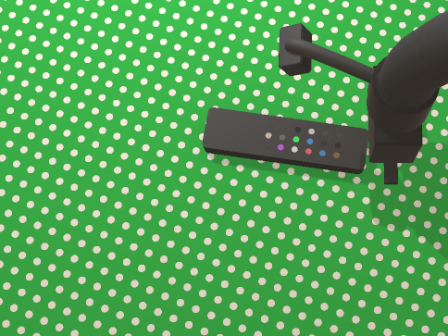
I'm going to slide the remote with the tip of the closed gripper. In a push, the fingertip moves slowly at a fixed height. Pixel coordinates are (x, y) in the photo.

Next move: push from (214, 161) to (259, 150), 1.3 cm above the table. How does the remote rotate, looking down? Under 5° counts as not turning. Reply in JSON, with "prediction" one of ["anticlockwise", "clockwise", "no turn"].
{"prediction": "clockwise"}
